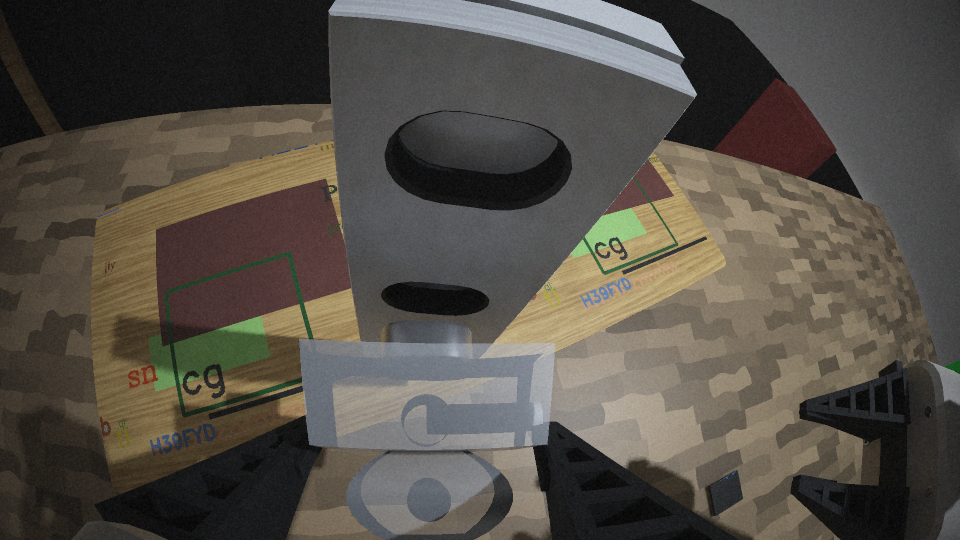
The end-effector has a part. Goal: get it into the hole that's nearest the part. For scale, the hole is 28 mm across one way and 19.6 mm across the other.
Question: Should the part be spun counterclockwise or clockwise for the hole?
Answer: Clockwise

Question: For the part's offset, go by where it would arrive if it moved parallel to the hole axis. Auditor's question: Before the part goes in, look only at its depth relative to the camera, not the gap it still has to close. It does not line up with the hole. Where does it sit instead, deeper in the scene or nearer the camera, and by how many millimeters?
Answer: Deeper in the scene, 1.4 mm

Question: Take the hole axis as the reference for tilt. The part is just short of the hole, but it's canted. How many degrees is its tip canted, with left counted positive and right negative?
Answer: +3°

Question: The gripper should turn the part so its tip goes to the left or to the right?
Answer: So the tip goes to the right.

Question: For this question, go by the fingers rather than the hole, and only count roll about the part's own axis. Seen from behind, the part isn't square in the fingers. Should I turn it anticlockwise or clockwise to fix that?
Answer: anticlockwise

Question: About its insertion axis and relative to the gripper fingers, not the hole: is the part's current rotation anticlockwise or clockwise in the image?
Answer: clockwise

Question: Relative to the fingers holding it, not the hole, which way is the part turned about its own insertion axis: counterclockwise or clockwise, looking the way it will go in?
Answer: Clockwise

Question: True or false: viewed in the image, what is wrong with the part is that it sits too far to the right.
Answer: False
